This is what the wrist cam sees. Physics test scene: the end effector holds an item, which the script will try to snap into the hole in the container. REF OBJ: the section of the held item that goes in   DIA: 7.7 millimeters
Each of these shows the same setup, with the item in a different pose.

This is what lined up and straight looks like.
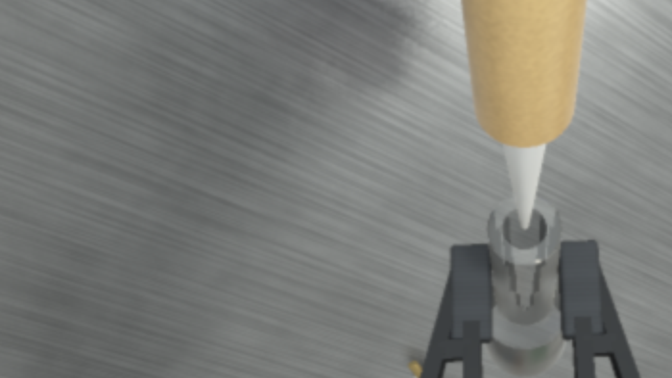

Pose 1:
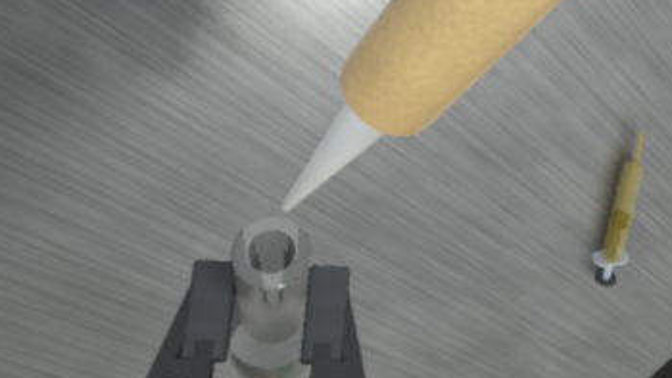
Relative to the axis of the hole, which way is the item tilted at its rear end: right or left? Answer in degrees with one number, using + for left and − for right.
-16
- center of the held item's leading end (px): x=286, y=206

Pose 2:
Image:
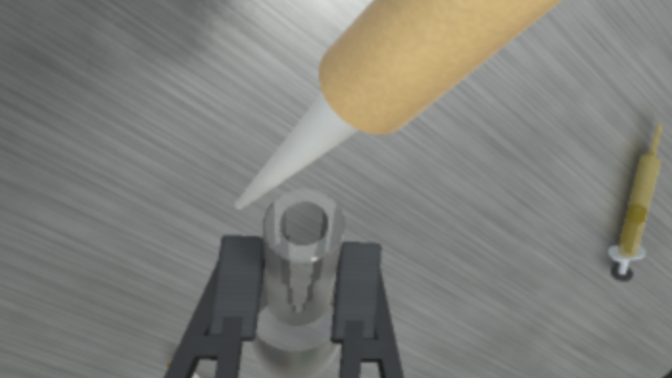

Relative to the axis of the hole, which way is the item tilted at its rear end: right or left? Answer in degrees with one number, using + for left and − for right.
-22
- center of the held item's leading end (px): x=239, y=205

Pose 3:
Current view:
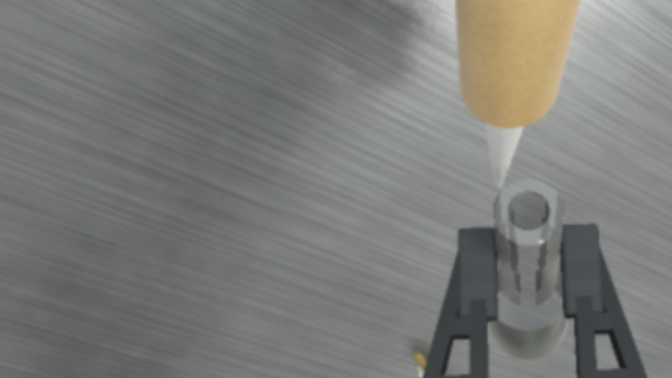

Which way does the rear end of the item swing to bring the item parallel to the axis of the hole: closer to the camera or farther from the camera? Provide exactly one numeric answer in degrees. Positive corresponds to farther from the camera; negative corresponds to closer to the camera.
6

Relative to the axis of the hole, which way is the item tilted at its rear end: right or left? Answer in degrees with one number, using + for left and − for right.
-3
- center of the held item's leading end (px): x=498, y=183

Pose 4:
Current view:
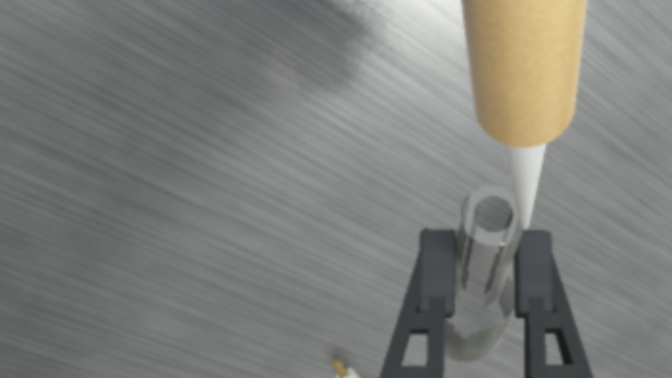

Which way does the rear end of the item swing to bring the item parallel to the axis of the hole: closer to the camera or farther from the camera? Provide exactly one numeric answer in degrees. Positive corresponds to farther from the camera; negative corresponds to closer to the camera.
4

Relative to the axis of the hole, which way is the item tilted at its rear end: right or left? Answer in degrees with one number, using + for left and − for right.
7
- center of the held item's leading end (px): x=524, y=225

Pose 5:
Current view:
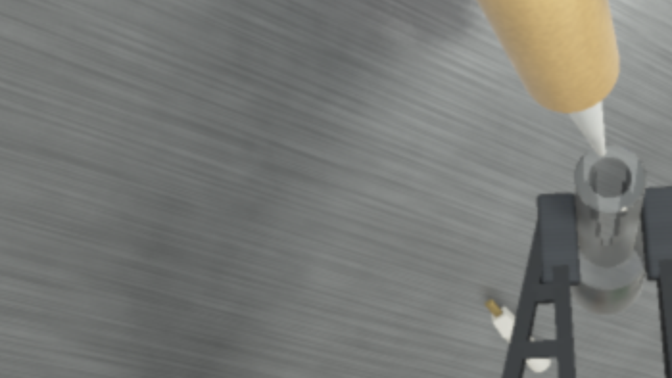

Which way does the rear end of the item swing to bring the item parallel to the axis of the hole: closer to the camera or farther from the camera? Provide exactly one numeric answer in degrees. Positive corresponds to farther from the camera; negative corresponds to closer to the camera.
7

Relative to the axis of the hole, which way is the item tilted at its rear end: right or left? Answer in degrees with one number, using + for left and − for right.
6
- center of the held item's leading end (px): x=601, y=152

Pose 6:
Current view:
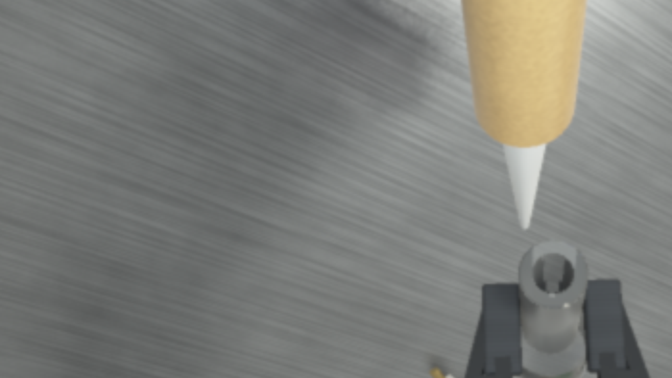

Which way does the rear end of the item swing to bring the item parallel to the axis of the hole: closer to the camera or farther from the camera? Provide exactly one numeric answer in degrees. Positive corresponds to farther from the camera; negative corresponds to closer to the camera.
-1

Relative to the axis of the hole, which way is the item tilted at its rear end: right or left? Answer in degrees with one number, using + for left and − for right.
-1
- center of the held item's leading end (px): x=524, y=225
